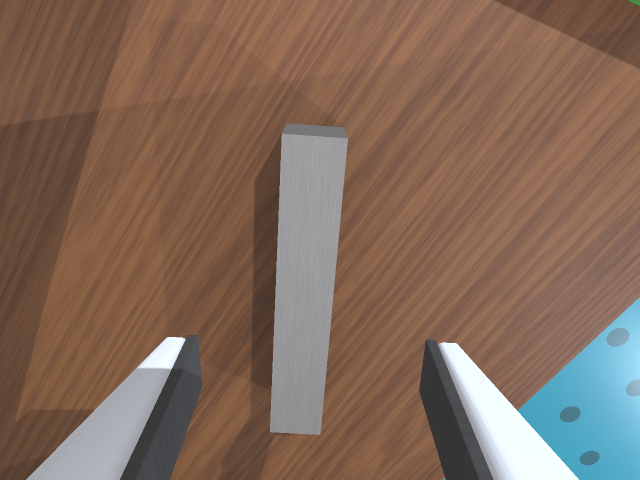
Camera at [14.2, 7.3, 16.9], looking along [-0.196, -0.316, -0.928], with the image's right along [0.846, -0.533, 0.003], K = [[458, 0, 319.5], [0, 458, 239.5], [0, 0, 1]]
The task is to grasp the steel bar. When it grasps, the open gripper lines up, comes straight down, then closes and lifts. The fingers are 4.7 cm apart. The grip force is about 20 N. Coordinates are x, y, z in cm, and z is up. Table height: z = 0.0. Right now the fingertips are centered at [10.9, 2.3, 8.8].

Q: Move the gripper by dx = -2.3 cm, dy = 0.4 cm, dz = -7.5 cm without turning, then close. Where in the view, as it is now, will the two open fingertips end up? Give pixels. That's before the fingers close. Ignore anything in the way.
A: [193, 257] and [319, 259]

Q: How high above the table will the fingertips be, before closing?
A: 1.3 cm

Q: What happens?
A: A finger hits the steel bar on the way in.
